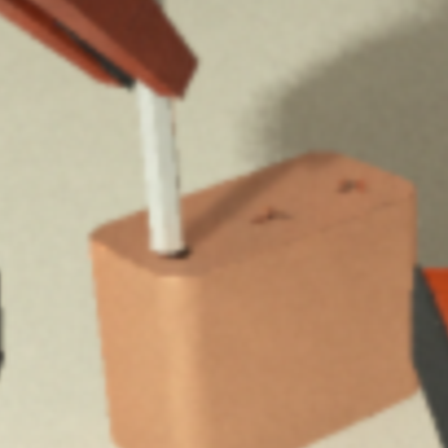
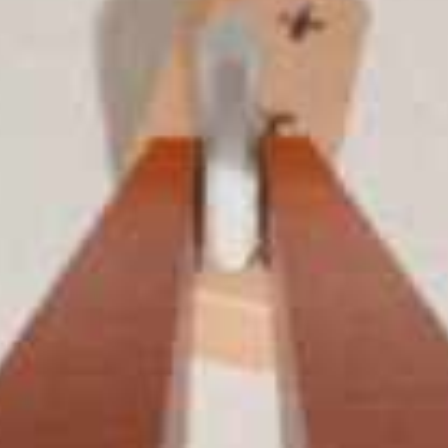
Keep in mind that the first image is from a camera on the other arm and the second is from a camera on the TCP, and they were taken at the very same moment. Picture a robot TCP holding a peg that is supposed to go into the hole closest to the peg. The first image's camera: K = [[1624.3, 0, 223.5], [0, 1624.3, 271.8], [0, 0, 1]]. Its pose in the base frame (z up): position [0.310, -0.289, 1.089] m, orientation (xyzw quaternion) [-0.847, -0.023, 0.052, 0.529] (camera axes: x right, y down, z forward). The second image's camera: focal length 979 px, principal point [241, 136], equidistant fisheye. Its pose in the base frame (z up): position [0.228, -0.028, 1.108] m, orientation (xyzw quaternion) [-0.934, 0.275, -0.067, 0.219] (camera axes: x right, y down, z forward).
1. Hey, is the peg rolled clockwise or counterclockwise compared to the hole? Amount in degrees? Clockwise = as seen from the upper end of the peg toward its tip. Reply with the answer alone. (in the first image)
counterclockwise, 16 degrees
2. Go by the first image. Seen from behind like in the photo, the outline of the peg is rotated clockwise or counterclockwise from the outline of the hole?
counterclockwise
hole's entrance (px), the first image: [174, 251]
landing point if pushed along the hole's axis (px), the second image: [231, 254]
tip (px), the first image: [168, 246]
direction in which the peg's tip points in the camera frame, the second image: [0.00, 0.45, 0.90]
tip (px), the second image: [231, 251]
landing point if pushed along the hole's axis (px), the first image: [169, 252]
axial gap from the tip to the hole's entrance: 0.0015 m
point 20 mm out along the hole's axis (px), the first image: [167, 165]
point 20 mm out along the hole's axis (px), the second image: [236, 207]
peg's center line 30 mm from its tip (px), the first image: [157, 113]
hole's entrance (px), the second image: [236, 249]
